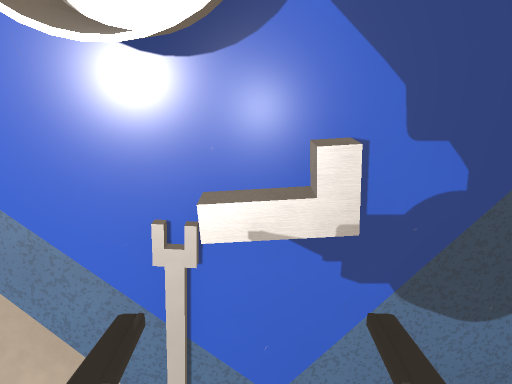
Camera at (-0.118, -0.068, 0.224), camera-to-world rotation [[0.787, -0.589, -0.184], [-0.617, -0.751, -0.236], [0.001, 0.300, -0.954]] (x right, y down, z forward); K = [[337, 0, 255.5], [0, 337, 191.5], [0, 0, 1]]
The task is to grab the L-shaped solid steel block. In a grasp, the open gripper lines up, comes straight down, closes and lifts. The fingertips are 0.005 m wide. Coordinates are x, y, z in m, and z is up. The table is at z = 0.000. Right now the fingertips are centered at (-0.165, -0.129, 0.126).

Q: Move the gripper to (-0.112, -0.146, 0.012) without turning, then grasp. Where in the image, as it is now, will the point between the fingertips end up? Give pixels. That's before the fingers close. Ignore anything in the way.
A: (335, 178)

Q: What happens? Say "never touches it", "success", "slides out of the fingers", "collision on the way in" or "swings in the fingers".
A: success

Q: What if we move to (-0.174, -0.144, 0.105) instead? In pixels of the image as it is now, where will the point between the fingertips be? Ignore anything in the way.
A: (260, 321)

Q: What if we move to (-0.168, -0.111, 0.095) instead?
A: (224, 246)

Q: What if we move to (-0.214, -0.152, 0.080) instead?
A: (209, 339)

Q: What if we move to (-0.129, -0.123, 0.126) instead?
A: (333, 249)

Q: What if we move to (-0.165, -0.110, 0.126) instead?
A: (221, 281)

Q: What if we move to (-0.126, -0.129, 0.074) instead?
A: (321, 203)

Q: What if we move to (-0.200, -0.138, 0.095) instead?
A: (209, 326)
